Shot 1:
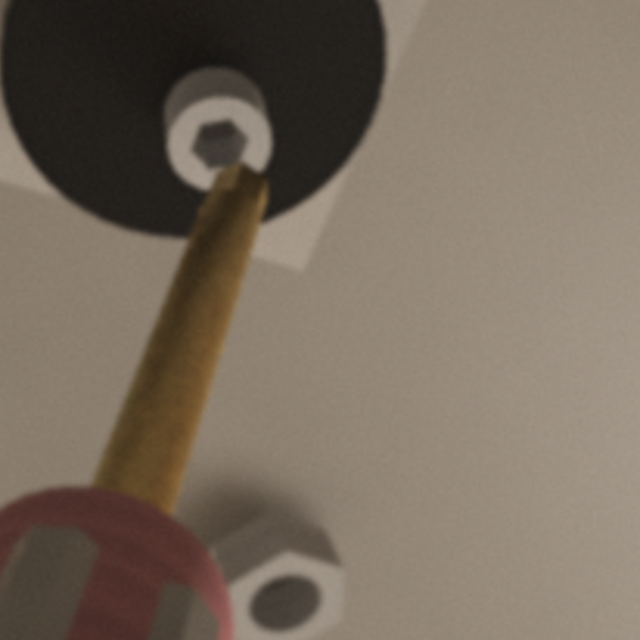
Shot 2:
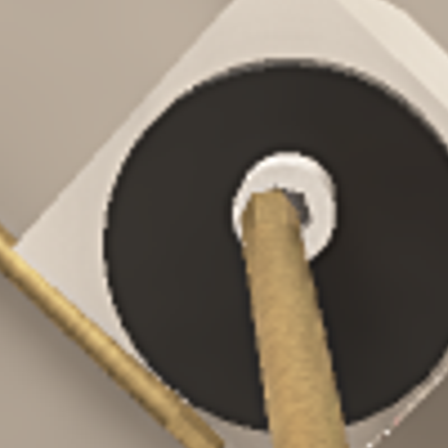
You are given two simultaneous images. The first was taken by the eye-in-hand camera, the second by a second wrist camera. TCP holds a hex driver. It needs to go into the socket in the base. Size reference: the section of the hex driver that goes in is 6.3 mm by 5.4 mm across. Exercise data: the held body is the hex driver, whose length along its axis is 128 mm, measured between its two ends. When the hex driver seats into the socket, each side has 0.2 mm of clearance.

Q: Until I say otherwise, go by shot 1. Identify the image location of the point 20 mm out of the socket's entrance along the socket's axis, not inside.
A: (234, 227)
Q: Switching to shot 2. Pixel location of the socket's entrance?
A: (283, 214)
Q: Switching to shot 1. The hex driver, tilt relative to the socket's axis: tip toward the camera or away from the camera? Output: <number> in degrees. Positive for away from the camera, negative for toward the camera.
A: 9.7
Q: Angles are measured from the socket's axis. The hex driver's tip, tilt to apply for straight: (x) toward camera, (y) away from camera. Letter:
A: x
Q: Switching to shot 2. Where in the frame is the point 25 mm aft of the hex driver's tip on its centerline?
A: (285, 307)
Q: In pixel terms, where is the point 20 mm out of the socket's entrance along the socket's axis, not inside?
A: (271, 246)
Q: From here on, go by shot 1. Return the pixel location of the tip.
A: (241, 187)
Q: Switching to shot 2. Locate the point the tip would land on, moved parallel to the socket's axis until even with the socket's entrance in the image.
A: (273, 201)
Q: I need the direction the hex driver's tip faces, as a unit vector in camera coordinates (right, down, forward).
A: [-0.13, -0.49, 0.86]
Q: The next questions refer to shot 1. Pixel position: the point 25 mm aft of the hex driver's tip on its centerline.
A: (211, 270)
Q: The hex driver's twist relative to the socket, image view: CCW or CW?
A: CCW
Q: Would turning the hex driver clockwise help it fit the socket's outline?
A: Yes.
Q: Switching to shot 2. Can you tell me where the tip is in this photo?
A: (268, 214)
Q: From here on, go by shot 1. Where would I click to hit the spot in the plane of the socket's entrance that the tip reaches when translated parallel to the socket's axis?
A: (234, 152)
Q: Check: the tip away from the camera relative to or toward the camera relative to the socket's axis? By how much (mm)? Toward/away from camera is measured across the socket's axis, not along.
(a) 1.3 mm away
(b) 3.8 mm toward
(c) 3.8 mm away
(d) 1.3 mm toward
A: a
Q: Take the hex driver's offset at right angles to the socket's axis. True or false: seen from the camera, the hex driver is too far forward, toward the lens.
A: False
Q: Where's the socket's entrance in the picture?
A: (219, 144)
